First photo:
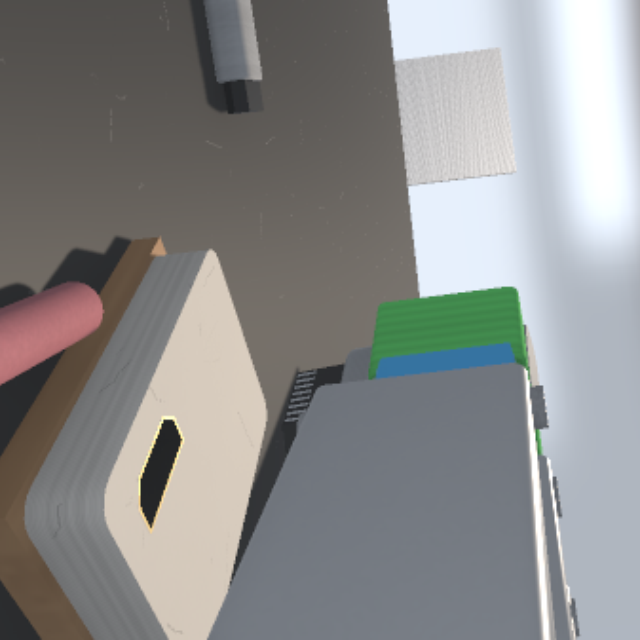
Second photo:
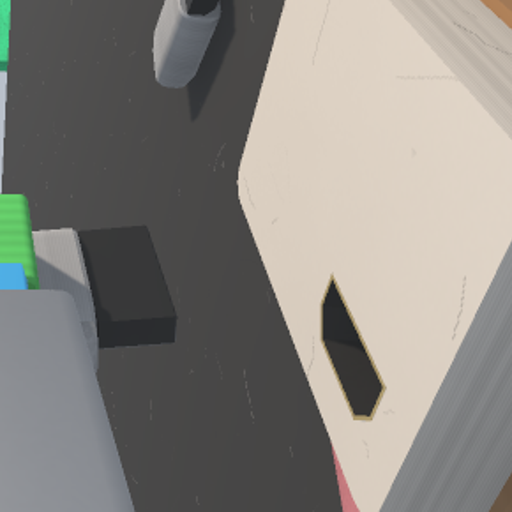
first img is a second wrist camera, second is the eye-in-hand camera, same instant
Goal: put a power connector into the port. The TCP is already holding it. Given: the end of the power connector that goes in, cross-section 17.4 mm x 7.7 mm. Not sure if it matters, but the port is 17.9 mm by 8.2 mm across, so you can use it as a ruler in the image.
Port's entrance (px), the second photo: (346,352)
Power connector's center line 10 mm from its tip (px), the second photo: (85,295)
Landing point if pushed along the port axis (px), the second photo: (325,302)
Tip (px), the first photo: (297,413)
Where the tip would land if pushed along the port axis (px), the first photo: (174,427)

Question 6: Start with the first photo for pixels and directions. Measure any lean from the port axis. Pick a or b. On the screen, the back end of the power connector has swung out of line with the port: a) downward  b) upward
b

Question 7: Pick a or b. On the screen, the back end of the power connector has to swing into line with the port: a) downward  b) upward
a
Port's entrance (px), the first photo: (159,465)

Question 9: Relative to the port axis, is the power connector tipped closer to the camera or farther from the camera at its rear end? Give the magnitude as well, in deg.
9.2 degrees closer

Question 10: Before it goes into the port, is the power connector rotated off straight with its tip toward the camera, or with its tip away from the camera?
It's rotated with its tip away from the camera.

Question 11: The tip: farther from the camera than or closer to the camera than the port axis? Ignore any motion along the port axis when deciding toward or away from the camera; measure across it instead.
Farther

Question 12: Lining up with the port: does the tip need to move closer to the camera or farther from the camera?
Closer
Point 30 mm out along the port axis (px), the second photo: (105,332)
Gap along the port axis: 22 mm
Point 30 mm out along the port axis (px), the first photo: (339,445)
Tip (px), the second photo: (160,289)

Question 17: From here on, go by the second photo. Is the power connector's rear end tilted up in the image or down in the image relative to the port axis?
Down

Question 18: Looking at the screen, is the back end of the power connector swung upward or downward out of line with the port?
downward

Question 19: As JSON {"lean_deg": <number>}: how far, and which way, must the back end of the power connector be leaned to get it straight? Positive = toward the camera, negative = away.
{"lean_deg": 3.4}

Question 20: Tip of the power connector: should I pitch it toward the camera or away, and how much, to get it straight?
Away, 3.4°

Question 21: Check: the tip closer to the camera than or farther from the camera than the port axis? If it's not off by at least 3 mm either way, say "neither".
Farther
